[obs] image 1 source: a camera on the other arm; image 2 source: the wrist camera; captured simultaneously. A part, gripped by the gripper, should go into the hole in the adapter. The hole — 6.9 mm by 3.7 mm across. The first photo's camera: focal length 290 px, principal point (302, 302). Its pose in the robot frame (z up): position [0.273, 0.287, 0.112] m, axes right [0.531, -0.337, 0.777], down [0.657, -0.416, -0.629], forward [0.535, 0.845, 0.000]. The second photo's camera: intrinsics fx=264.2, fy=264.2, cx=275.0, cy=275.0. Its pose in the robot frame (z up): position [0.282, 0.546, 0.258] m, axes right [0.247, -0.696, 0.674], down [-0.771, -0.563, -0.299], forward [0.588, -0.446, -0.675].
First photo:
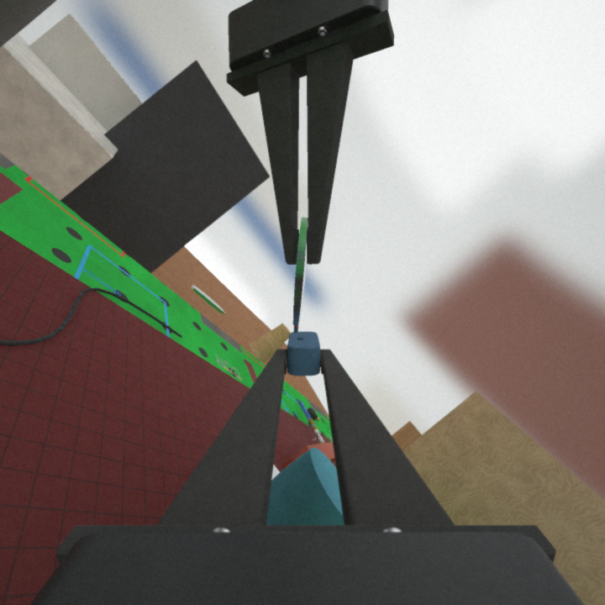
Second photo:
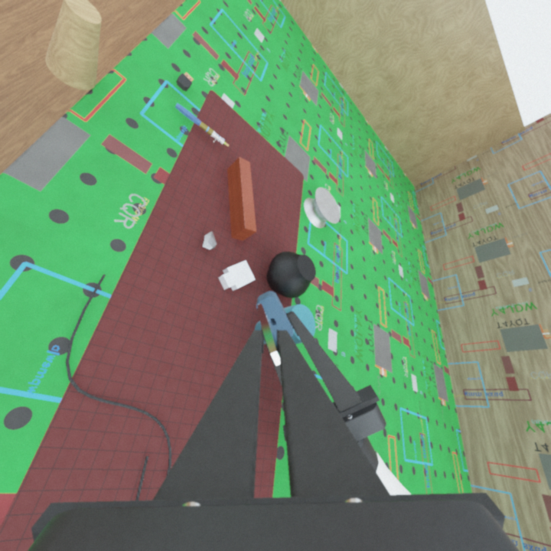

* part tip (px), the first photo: (295, 331)
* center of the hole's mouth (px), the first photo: (299, 338)
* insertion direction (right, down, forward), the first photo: [0.00, 0.99, 0.12]
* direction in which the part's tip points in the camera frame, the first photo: [-0.08, 0.96, 0.28]
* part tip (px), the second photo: (260, 306)
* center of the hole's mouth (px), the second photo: (273, 321)
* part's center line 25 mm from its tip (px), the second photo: (264, 319)
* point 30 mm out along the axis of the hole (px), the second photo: (273, 336)
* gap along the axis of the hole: 1 mm
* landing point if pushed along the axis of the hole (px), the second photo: (260, 305)
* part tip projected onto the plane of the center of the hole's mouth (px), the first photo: (295, 332)
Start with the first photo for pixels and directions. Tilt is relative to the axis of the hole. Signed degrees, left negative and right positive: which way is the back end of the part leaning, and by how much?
+5°
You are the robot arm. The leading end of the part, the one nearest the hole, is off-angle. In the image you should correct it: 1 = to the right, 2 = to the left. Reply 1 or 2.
1
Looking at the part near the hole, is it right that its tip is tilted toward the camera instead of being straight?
No
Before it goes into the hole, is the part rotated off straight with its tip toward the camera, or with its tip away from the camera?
It's rotated with its tip away from the camera.
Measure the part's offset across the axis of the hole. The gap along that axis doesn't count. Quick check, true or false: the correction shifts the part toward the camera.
True
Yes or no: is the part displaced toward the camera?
No
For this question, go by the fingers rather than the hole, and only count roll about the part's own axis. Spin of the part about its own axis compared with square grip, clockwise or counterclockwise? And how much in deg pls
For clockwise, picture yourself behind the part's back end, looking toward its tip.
Unclear from this view: probably between 9 degrees counterclockwise and 43 degrees counterclockwise. I'd look again from closer, or from another side.
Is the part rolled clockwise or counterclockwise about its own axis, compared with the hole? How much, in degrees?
Unclear from this view: somewhere between 34 degrees clockwise and 0 degrees. I'd look again from closer, or from another side.
